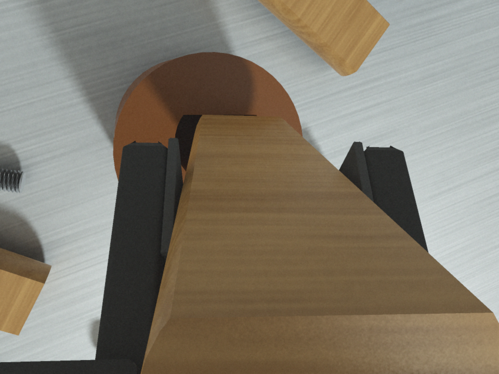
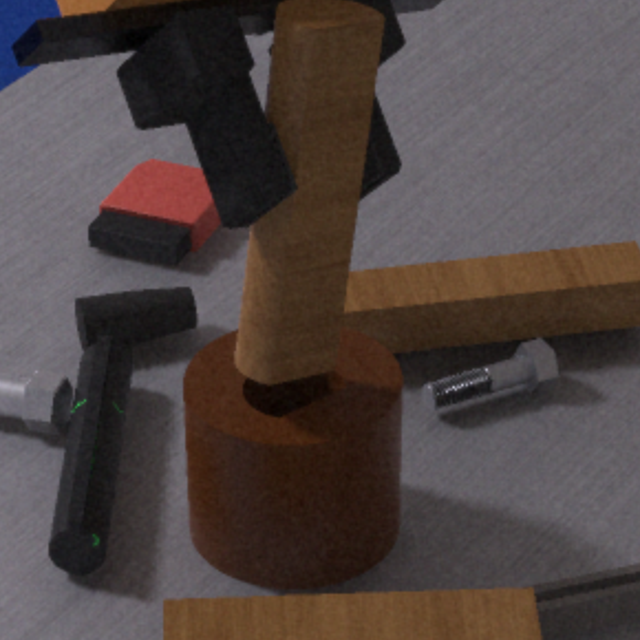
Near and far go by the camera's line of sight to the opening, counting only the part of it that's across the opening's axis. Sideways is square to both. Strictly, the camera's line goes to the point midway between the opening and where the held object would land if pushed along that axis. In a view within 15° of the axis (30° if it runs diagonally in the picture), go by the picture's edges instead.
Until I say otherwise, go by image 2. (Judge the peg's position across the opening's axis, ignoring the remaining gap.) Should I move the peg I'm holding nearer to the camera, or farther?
I should move it farther.
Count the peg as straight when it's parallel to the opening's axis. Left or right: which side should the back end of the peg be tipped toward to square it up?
Left
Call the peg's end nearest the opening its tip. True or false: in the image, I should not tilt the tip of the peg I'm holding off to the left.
True
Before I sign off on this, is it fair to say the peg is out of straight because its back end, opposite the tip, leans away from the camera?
Yes
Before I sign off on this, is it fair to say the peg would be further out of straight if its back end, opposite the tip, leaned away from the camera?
Yes
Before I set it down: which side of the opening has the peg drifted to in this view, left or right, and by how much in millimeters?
Left, 2.3 millimeters
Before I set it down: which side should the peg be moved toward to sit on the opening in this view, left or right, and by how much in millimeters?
Right, 2.3 millimeters
